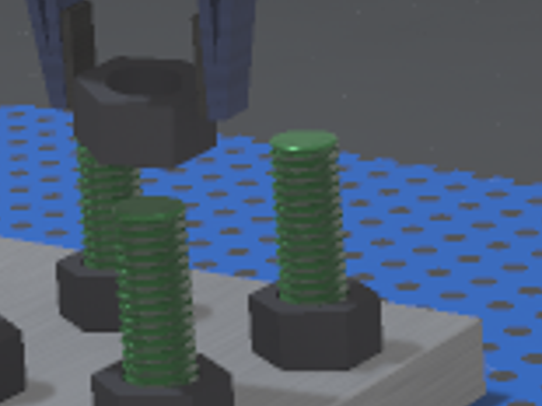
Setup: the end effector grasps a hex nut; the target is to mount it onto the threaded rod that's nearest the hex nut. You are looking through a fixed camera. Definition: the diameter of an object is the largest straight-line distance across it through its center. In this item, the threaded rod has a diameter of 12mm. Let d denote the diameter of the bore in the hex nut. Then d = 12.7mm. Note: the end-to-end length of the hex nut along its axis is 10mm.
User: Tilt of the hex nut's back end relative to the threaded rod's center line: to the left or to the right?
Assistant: Right
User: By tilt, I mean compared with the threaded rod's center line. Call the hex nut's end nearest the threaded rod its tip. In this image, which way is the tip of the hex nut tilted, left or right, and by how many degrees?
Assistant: Left, 4 degrees
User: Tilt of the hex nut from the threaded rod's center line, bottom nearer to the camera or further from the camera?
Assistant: Further
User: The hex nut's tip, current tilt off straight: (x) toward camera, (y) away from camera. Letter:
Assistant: y
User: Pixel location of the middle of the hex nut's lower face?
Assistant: (144, 142)
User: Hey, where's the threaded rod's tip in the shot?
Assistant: (148, 205)
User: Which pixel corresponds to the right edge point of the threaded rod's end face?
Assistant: (185, 203)
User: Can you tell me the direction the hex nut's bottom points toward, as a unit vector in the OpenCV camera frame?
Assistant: [0.02, 0.97, 0.24]
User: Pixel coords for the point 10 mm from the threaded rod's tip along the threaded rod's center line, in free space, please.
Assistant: (144, 142)
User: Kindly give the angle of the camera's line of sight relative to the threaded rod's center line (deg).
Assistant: 74
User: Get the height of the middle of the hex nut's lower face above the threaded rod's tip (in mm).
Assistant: 10
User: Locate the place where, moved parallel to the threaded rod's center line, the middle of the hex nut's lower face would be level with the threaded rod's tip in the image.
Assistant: (149, 205)
